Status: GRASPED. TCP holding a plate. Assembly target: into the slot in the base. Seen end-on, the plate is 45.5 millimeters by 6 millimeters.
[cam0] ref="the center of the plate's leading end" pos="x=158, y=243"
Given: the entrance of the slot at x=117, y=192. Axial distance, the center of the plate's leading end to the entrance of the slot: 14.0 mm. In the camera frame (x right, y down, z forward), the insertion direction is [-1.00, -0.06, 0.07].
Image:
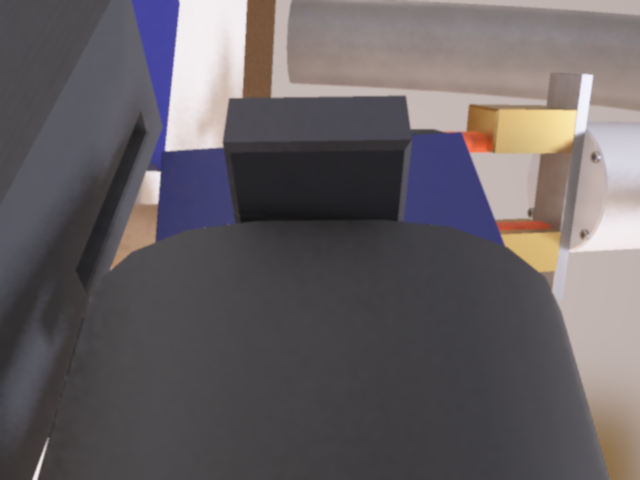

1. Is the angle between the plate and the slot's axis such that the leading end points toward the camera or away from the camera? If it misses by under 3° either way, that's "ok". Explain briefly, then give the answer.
If it were straight, the plate would be seen about 73° from end-on
It's seen about 81° from end-on
Its back end leans 81 - 73 = 8° away from the camera, so its leading end points toward the camera
Answer: toward
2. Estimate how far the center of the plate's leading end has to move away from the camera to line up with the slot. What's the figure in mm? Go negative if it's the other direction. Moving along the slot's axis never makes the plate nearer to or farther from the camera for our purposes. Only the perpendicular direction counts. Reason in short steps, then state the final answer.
Leading end at x=158, y=243, slot at x=117, y=192
Gap along the axis ≈ 14.0 mm
Pushed straight in, it lands at x=84, y=239
Its miss has a component of 29.8 px toward the camera
Scale that way ≈ 1.98 px/mm
Offset = 29.8 / 1.98 = 15.1 mm
Answer: 15.1
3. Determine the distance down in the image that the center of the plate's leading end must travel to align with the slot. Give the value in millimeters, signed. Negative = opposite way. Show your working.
Leading end at x=158, y=243, slot at x=117, y=192
Gap along the axis ≈ 14.0 mm
Pushed straight in, it lands at x=84, y=239
Its miss has a component of 48.7 px down in the image
Scale that way ≈ 5.07 px/mm
Offset = 48.7 / 5.07 = 9.6 mm
Answer: -9.6
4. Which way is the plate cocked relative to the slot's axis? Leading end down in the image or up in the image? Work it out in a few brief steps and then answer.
Leading end at x=158, y=243
50 mm back along its center line: x=424, y=224
If it were straight, that would be at x=430, y=260
The difference has a component of 35.6 px up in the image
At about 5.4 px/mm, that's 35.6 / 5.4 = 6.6 mm
Its back end leans asin(6.6 / 50) = 8° that way, so its leading end points down in the image
Answer: down
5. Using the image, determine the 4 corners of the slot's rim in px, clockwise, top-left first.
x=142, y=108, x=148, y=131, x=87, y=291, x=77, y=269
